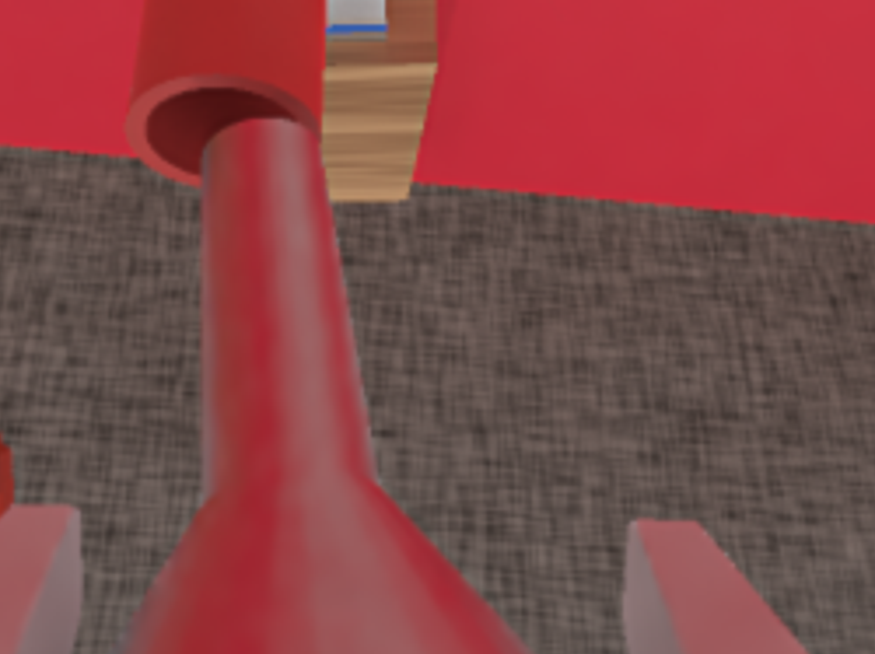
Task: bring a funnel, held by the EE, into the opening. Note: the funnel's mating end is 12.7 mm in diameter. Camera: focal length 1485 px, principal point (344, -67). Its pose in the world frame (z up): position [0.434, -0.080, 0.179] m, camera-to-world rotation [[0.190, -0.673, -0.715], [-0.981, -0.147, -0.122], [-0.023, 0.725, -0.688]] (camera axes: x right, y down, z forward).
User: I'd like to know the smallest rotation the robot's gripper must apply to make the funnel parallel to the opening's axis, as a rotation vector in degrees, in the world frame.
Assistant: [-7, -5, 0]

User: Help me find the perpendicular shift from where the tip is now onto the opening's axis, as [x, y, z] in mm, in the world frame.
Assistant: [-2.8, 3.2, 0.0]

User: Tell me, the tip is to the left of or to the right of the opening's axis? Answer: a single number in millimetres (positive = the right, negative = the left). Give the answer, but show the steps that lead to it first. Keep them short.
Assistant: Tip at (261, 157), opening at (223, 135)
Gap along the axis ≈ 3.7 mm
Pushed straight in, it lands at (264, 121)
Its miss has a component of 39.9 px to the right
Scale that way ≈ 11.53 px/mm
Offset = 39.9 / 11.53 = 3.5 mm
Answer: 3.5

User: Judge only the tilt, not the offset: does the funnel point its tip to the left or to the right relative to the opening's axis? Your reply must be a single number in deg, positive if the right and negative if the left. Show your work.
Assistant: Tip at (261, 157)
30 mm back along its center line: (290, 495)
If it were straight, that would be at (235, 508)
The difference has a component of 52.8 px to the right
At about 14.22 px/mm, that's 52.8 / 14.22 = 3.7 mm
Its tail end leans asin(3.7 / 30) = 7° that way, so its tip points to the left
Answer: -7

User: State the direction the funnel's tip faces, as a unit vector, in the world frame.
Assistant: [-0.08, 0.12, -0.99]

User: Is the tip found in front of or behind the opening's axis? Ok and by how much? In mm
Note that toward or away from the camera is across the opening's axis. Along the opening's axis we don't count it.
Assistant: in front, 2.5 mm

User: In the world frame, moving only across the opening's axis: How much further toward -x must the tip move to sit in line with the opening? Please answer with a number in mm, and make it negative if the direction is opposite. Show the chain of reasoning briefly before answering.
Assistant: Move to the right ≈ -3.5 mm, along [0.09, -1.00, 0.00]
Move away from the viewer ≈ 2.5 mm, along [-1.00, -0.09, 0.00]
x: -3.5 × 0.09 + 2.5 × -1.0 = -2.8 mm
Answer: 2.8

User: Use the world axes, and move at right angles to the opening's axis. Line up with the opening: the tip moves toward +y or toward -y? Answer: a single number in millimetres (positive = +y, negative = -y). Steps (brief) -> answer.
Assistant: Move to the right ≈ -3.5 mm, along [0.09, -1.00, 0.00]
Move away from the viewer ≈ 2.5 mm, along [-1.00, -0.09, 0.00]
y: -3.5 × -1.0 + 2.5 × -0.09 = 3.3 mm
Answer: 3.3

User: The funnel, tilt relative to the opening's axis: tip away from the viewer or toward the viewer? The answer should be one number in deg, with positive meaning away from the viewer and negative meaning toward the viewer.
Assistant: 4

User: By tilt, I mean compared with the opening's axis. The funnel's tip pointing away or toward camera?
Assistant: away

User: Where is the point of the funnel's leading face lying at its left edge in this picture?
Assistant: (201, 158)

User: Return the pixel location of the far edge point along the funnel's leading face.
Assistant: (258, 194)

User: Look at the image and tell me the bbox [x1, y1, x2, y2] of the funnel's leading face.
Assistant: [201, 118, 321, 194]

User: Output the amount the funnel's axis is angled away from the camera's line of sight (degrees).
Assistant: 51°

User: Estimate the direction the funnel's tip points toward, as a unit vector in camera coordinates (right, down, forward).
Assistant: [-0.11, -0.68, 0.73]

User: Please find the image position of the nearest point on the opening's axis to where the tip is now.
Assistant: (219, 170)
